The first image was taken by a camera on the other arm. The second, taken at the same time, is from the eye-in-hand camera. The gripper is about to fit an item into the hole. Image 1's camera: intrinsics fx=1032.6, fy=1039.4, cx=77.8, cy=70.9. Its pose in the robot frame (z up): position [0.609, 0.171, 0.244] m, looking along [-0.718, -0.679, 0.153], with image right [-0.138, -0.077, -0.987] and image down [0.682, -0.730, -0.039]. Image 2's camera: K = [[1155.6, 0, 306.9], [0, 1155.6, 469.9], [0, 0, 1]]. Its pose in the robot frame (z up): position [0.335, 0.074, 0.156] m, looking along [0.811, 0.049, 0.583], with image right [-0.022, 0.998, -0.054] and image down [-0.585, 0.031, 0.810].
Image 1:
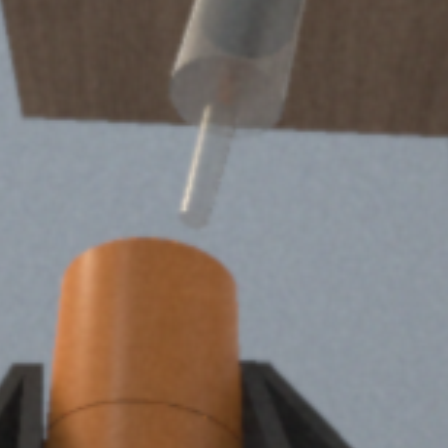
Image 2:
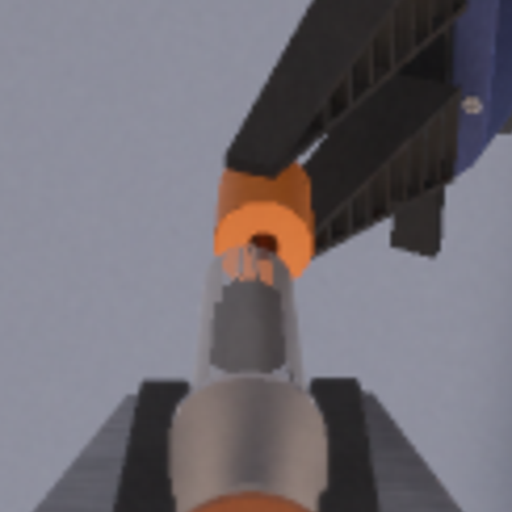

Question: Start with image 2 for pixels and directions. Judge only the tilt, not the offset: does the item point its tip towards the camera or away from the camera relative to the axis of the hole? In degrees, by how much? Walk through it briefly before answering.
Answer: If it were straight, the item would be seen about 28° from end-on
It's seen about 17° from end-on
Its back end leans 28 - 17 = 11° towards the camera, so its tip points away from the camera
=> away, 11 degrees

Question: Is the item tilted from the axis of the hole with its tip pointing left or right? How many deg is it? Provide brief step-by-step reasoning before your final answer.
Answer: Tip at (248, 253)
50 mm back along its center line: (248, 355)
If it were straight, that would be at (241, 415)
The difference has a component of 5.9 px right
At about 6.8 px/mm, that's 5.9 / 6.8 = 0.9 mm
Its back end leans asin(0.9 / 50) = 1° that way, so its tip points left
=> left, 1 degree

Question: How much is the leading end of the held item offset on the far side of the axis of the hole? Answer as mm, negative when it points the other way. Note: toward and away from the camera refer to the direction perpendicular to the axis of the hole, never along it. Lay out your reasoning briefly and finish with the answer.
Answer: Image 2: tip at (248, 253), hole at (263, 246)
Image 1: tip at (193, 219), hole at (149, 289)
Let g be the gap along the axis, d the offset away from image 2's camera, and s the offset to the right in image 2
s ≈ -2.8 mm
In image 2 it looks 1.4 mm out along the axis: 0.47 g + 0.88 d + 0.01 s = 1.4
In image 1 it looks 8.4 mm out along the axis: 0.82 g - 0.03 d + 0.57 s = 8.4
Solving: g = 12.0 mm, d = -4.8 mm
=> -4.8

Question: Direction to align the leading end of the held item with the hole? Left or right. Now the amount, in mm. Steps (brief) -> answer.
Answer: Tip at (248, 253), hole at (263, 246)
Gap along the axis ≈ 12.1 mm
Pushed straight in, it lands at (249, 223)
Its miss has a component of 14.7 px left
Scale that way ≈ 5.19 px/mm
Offset = 14.7 / 5.19 = 2.8 mm
=> right, 2.8 mm
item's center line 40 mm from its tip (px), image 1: (249, 6)
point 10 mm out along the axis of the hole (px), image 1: (152, 217)
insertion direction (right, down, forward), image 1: [-0.08, 0.68, -0.73]
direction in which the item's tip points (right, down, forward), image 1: [-0.28, 0.68, -0.68]
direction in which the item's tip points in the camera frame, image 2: [-0.05, -0.46, 0.89]
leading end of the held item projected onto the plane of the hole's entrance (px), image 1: (193, 305)

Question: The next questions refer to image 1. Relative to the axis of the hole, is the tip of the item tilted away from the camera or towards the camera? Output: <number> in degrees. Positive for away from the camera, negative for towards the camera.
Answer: 1

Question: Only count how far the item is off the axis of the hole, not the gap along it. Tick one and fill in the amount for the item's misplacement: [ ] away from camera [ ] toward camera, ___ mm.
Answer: Away from camera, 2.7 mm

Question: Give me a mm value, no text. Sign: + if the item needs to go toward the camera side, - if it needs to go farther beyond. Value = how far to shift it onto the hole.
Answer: 2.7

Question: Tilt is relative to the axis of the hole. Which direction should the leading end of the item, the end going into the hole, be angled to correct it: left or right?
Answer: right

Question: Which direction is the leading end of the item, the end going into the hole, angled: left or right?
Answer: left
